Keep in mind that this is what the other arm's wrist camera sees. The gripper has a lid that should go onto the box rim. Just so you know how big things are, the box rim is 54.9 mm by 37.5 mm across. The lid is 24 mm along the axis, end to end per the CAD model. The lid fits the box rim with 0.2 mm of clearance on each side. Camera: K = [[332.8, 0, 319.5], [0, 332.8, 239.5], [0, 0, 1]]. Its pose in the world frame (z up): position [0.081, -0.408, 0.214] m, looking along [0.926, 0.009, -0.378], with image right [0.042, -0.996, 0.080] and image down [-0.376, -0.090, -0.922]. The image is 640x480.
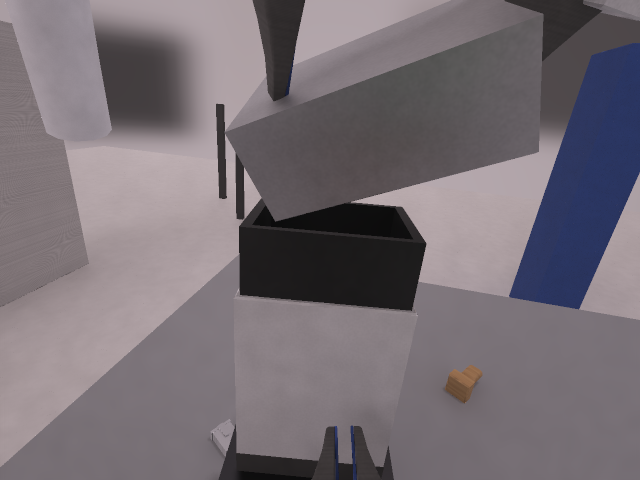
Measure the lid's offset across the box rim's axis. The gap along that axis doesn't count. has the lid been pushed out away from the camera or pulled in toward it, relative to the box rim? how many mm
pulled in toward the camera, 15.0 mm

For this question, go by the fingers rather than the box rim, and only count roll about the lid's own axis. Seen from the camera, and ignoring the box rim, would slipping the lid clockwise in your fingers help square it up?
No

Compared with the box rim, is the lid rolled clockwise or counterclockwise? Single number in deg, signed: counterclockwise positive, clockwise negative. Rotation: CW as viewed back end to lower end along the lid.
-5.3

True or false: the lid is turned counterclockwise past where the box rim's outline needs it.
False

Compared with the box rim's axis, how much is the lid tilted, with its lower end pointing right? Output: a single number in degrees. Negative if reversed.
22.9

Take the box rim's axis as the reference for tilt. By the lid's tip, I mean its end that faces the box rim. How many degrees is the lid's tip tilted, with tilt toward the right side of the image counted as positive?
22.9°

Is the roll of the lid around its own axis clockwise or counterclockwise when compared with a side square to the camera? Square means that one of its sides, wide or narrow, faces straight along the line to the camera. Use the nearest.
clockwise

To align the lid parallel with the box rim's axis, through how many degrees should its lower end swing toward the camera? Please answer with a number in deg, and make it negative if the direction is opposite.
20.3

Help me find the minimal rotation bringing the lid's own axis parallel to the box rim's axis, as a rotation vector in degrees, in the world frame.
[25, 17, 0]

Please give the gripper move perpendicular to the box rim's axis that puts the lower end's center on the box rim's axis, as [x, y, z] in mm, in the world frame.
[16.1, 12.2, 0.0]

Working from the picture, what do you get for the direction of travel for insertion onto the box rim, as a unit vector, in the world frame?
[0.00, 0.00, -1.00]

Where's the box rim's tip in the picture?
[332, 215]

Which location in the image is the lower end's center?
[386, 150]

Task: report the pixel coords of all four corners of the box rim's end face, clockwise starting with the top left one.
[264, 194], [402, 206], [426, 243], [238, 226]

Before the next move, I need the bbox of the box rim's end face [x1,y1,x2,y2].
[238, 194, 426, 243]

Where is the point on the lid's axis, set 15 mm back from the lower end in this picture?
[371, 96]

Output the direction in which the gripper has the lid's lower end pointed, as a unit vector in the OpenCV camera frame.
[0.36, 0.73, 0.59]

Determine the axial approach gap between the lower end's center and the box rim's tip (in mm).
24.7

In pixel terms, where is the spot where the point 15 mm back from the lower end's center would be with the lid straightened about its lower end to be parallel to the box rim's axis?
[395, 89]

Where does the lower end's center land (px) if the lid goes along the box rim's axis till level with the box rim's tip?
[373, 235]
